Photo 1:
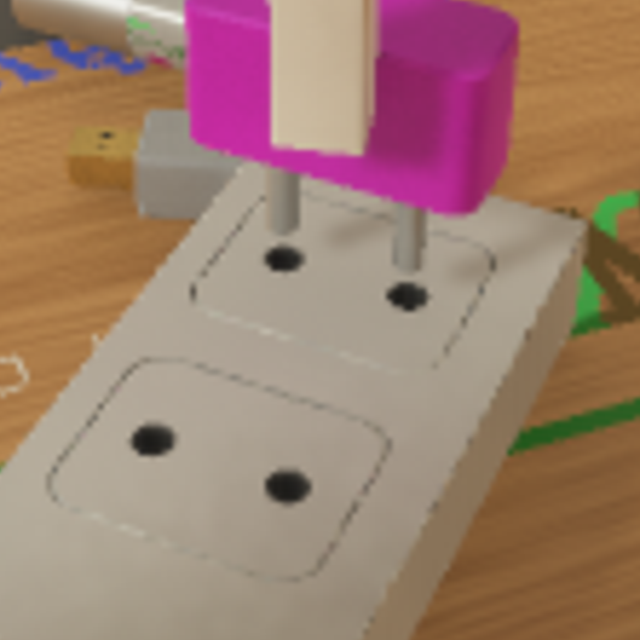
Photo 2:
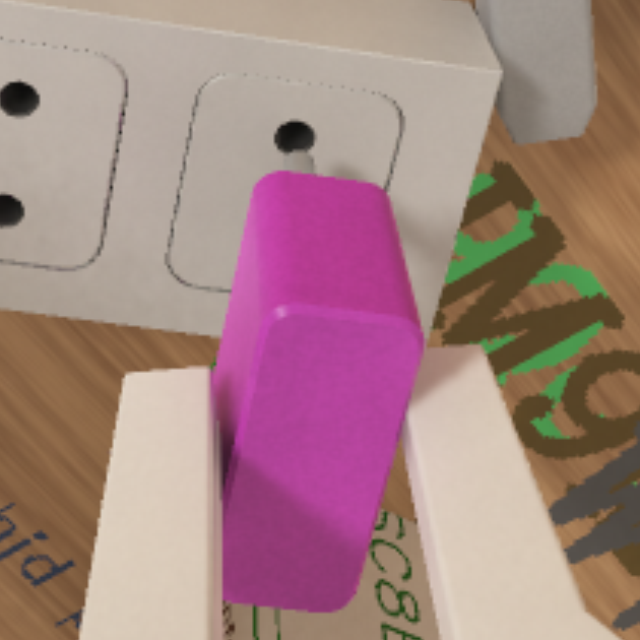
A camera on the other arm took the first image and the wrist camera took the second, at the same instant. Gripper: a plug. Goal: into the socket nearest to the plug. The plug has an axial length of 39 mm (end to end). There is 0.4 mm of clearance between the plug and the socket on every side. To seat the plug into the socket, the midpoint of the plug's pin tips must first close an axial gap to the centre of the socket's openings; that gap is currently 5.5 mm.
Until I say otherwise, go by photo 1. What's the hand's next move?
It's lined up and straight, so guide it straight in.

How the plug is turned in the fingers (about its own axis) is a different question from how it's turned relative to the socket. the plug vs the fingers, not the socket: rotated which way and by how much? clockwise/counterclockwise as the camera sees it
clockwise, 15°

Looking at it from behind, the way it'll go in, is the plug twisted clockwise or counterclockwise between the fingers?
clockwise
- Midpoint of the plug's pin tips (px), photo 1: x=344, y=246
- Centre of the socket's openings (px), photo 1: x=345, y=277
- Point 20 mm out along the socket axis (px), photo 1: x=348, y=164
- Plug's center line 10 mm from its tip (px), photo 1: x=346, y=190
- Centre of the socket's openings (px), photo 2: x=282, y=193
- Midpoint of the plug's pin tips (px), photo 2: x=285, y=218
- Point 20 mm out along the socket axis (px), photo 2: x=293, y=296
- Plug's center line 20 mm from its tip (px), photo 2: x=296, y=329
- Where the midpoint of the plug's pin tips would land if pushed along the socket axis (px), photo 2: x=283, y=192
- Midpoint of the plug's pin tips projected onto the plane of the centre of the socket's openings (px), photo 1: x=343, y=277
